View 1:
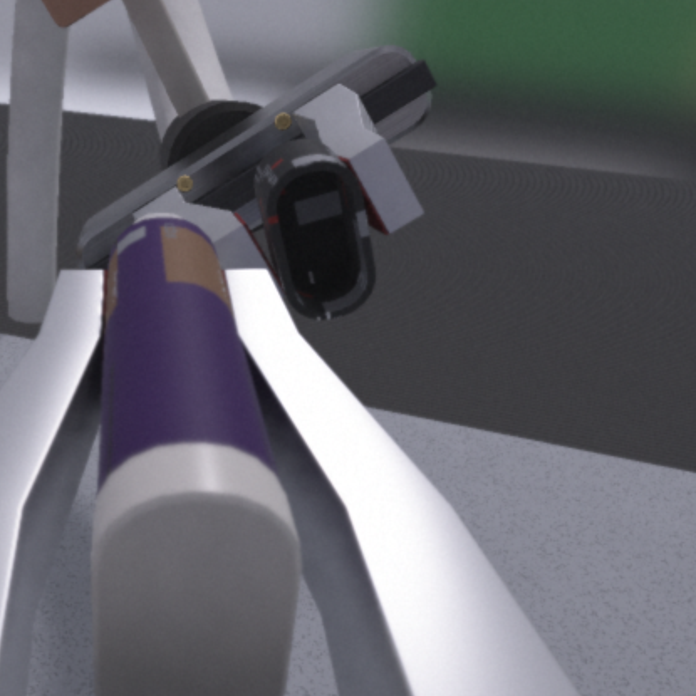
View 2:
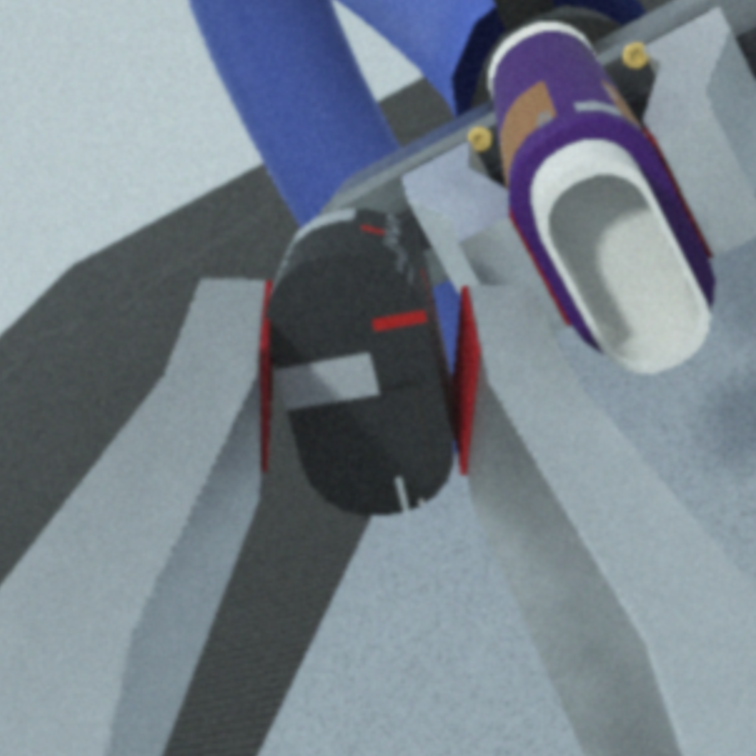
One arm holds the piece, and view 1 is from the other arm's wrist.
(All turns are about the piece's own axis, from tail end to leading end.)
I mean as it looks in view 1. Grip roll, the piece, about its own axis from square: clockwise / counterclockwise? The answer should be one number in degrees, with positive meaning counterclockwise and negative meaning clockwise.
-15
